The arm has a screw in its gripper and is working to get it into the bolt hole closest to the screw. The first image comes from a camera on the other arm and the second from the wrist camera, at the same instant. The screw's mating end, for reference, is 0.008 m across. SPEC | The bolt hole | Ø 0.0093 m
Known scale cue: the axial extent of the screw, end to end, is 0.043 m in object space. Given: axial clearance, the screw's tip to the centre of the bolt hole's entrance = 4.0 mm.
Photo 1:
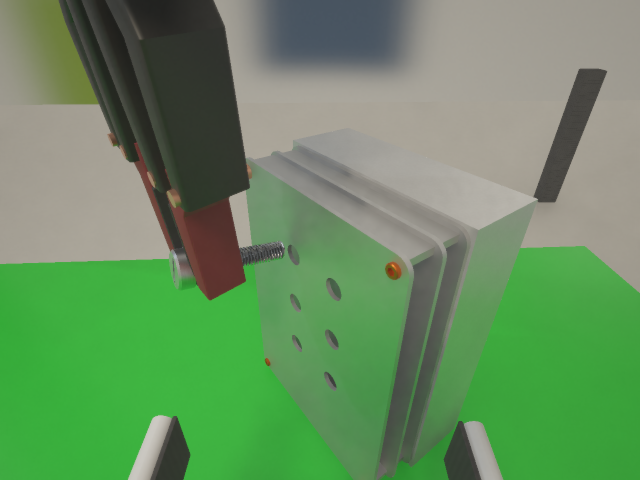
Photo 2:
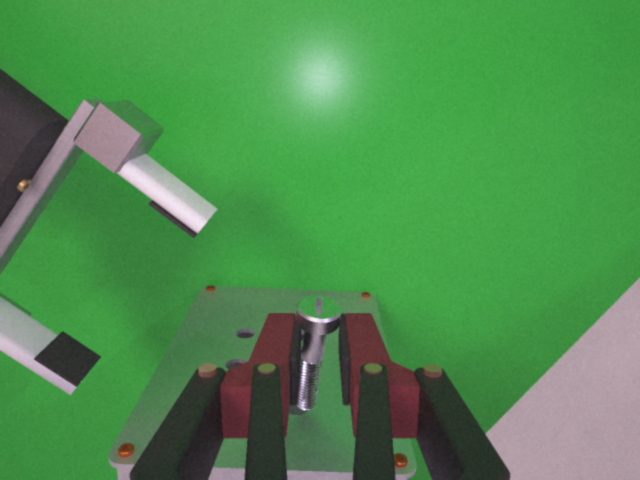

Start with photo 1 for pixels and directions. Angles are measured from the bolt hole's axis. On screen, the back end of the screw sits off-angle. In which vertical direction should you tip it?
Down
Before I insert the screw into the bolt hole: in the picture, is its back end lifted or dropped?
Lifted
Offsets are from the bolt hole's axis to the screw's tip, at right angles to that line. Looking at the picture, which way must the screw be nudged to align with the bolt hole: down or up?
Down
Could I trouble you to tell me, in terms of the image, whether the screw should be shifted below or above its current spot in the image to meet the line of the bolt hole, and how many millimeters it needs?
Below, 4.1 mm
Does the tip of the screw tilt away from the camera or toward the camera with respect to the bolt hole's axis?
Away
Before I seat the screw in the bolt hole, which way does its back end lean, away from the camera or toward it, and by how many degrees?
Toward the camera, by 2 degrees.
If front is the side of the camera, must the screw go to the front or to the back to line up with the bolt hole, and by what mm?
To the front, 0.9 mm.
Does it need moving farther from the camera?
No.
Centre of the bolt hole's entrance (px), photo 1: (293, 255)
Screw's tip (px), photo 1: (281, 249)
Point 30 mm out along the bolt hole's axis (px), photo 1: (227, 281)
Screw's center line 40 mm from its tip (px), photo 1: (183, 268)
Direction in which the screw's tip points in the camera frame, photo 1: [0.84, -0.16, 0.52]
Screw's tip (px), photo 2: (305, 402)
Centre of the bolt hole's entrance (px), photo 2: (296, 407)
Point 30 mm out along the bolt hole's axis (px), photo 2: (299, 336)
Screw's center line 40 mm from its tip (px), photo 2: (317, 314)
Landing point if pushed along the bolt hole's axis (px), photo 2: (304, 411)
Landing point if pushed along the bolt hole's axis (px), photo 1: (289, 246)
